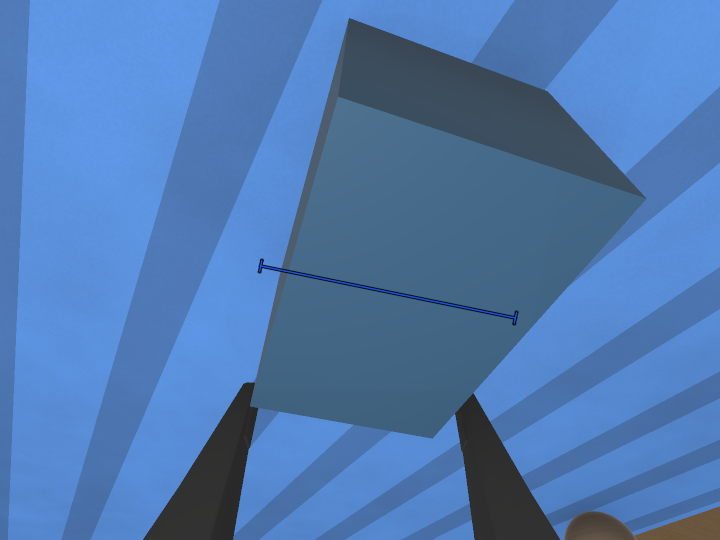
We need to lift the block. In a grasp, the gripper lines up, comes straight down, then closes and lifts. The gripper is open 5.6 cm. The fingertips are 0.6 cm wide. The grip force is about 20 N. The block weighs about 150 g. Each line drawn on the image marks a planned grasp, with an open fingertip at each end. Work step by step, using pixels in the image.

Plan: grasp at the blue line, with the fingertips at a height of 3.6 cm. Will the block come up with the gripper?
Open fingertips: [260, 266] and [515, 317]
Way in: clear.
The fingers overlap it by 1.0 cm from their tips.
Width at the pads: 4.6 cm
Once gripped, the pads press on it head-on.
Weight: about 150 g
Center of mass: [395, 252], 0.1 cm horizontally from the middle of where it's gripped
The pads can hold that.
Answer: Yes.
